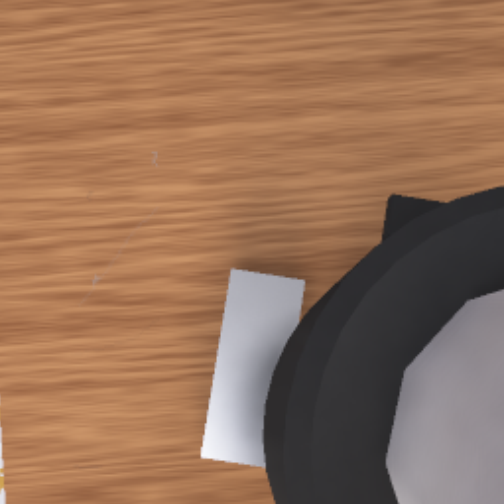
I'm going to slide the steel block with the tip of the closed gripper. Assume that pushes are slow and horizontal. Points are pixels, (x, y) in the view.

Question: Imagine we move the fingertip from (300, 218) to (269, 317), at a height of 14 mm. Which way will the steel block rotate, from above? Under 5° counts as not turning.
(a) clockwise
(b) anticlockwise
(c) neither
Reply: c
